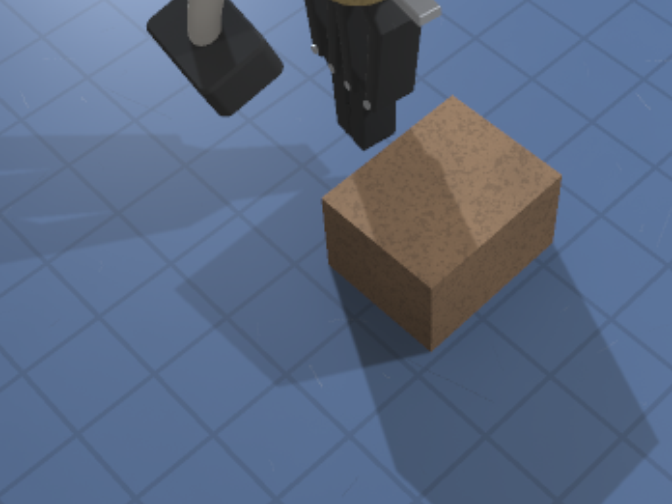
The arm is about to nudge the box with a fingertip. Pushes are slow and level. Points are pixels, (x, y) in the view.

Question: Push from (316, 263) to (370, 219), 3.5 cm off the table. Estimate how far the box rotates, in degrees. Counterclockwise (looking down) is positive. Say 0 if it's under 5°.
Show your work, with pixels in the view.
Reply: In the view, it goes mostly right.
The center of mass is at (441, 221). Projected to the push's height, it's at (442, 211).
The push's line passes above the center of mass.
Pushing right, above the center of mass, turns it clockwise.
Answer: -13
